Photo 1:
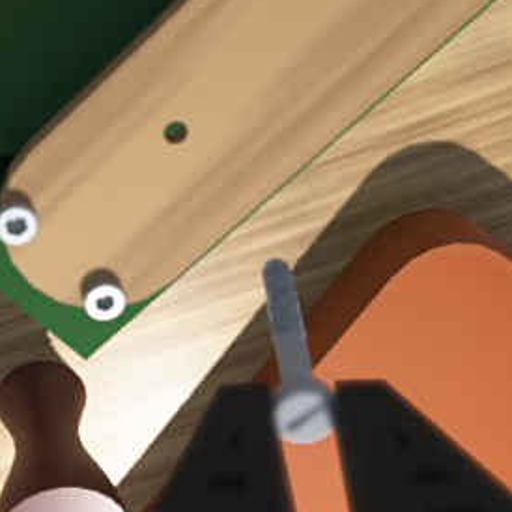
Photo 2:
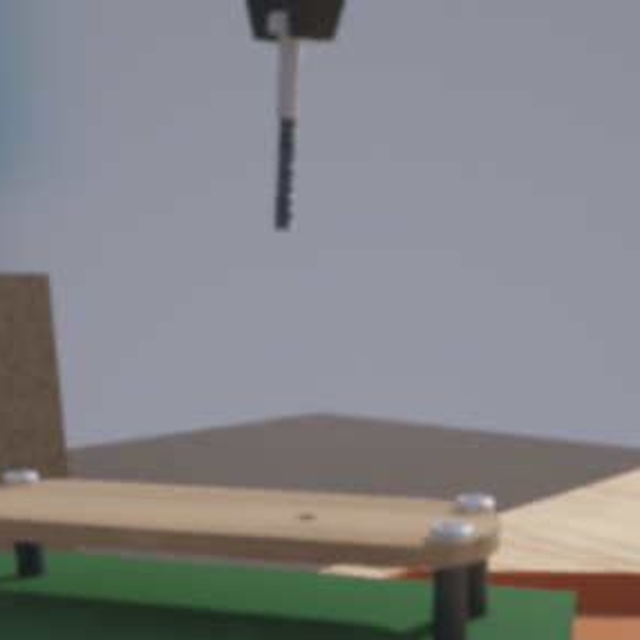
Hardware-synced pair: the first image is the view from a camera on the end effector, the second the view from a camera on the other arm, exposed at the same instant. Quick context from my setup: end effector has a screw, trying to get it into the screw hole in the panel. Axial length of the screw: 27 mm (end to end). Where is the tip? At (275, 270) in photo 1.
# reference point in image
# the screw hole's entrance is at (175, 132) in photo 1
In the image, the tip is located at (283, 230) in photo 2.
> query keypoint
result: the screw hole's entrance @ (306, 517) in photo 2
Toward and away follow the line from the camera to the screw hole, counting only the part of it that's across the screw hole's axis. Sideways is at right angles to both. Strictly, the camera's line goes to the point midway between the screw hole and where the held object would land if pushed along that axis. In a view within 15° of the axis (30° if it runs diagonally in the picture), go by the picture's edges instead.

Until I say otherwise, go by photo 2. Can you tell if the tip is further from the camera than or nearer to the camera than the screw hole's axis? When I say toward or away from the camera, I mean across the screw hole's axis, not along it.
further
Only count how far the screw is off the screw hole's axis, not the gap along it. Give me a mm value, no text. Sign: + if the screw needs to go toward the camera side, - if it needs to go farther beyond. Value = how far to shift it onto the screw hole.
2.1
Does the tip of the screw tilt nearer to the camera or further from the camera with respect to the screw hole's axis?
further
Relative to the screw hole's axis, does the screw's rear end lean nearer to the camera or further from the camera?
nearer
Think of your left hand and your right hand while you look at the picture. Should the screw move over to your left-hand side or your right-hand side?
It should move over to the right-hand side.
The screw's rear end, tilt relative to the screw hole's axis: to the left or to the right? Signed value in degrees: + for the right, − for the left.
4
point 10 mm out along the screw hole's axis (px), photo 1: (190, 162)
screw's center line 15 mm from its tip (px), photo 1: (290, 346)
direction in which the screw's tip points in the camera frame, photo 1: [0.00, -0.53, 0.85]
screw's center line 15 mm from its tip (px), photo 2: (287, 113)
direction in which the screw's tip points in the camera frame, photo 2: [-0.08, 0.91, 0.41]
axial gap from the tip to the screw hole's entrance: 41.2 mm
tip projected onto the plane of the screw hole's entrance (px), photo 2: (292, 514)
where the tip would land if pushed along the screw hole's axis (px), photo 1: (196, 124)
